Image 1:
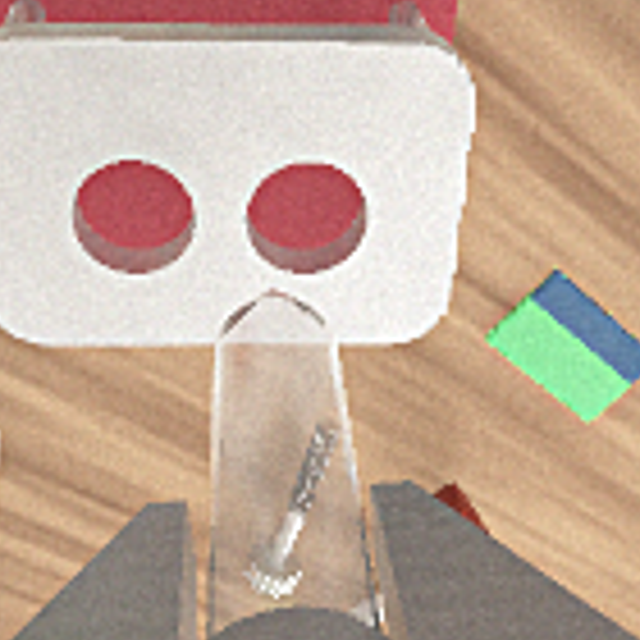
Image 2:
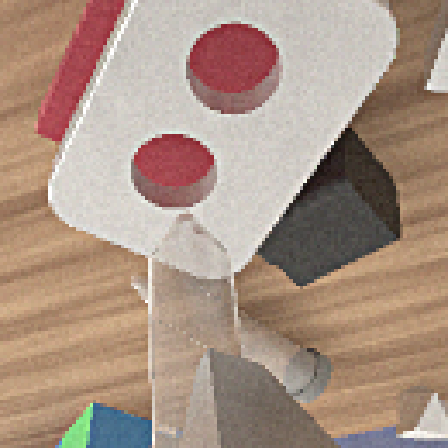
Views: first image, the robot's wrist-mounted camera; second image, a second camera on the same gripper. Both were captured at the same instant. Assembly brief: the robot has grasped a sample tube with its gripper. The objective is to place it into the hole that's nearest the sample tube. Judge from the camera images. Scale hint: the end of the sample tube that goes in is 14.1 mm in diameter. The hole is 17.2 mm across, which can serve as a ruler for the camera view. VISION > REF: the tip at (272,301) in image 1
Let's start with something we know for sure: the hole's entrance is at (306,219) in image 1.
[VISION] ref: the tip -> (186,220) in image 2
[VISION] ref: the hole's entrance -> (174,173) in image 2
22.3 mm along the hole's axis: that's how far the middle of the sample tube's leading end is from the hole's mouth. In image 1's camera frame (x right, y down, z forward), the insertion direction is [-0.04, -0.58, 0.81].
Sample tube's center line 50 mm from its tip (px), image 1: (289,565)
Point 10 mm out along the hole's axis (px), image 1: (312,252)
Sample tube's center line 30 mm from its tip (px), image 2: (195,341)
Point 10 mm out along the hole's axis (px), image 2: (174,203)
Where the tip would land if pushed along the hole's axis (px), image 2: (185,149)
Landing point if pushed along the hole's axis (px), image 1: (265,223)

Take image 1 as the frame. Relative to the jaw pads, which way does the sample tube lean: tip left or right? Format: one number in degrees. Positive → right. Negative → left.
+1

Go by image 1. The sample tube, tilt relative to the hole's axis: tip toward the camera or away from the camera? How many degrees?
Away, 2°

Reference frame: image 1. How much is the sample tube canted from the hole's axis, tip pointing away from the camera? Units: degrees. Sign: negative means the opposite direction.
+2

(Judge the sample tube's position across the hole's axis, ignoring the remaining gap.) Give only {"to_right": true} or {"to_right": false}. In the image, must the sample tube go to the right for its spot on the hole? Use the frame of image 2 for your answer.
{"to_right": false}

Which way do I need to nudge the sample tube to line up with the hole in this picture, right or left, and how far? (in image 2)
Left, 2.1 mm
